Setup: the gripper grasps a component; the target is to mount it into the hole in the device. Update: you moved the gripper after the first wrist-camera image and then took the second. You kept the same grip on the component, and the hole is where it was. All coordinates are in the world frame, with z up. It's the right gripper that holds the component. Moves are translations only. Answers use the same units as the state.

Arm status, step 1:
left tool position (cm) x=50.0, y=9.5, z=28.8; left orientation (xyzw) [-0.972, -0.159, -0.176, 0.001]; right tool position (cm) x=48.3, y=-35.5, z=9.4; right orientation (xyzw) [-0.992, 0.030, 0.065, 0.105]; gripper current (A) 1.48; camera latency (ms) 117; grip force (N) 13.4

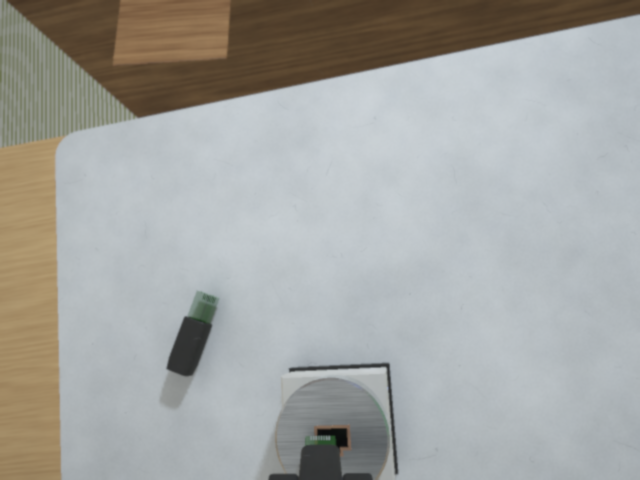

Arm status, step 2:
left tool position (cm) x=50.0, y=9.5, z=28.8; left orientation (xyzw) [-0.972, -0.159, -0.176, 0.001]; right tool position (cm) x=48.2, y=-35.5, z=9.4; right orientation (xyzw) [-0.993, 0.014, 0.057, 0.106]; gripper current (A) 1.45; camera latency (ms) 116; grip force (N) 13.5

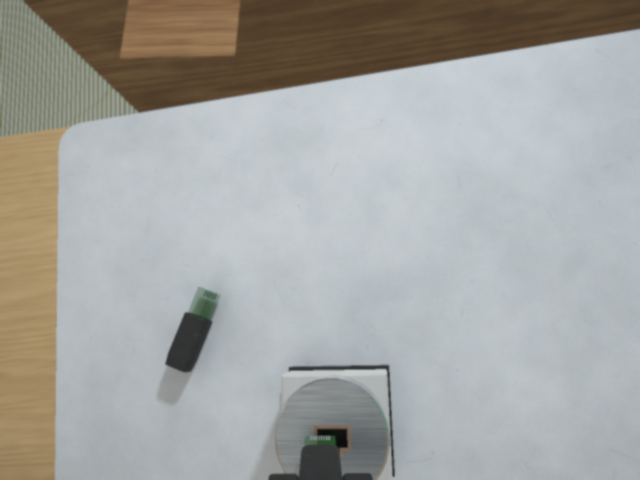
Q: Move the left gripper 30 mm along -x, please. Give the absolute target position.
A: x=47.0, y=9.5, z=28.8
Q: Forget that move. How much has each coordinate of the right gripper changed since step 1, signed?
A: x=-0.1, y=0.0, z=0.0
